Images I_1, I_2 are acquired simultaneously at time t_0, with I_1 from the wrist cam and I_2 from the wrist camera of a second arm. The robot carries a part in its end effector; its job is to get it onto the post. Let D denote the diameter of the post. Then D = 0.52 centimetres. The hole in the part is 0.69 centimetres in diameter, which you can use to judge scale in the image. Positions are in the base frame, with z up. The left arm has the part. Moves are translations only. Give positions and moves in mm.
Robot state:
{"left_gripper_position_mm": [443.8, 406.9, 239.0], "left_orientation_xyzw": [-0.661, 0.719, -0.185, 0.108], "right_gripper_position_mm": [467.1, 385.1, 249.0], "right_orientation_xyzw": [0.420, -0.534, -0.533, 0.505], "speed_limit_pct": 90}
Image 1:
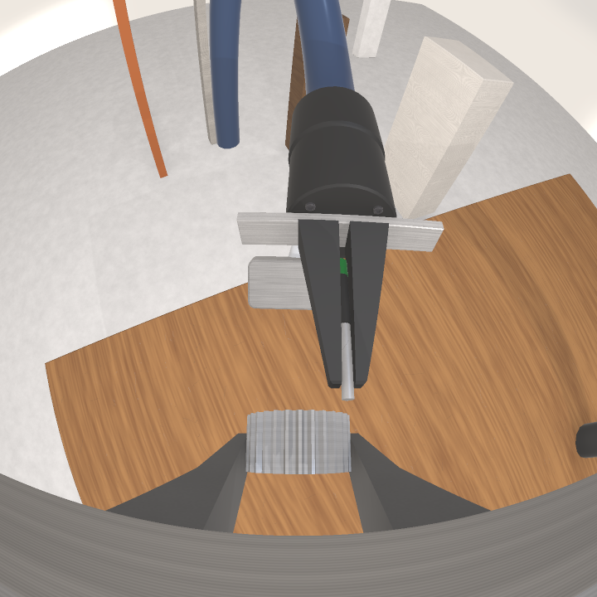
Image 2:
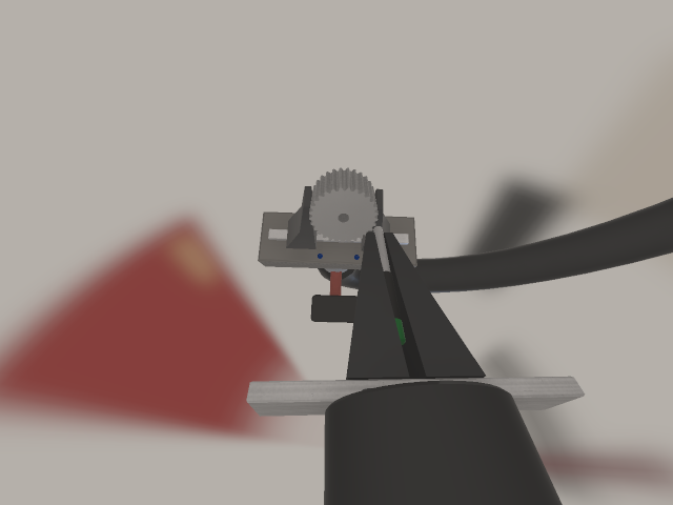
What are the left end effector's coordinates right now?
[443.8, 406.9, 239.0]
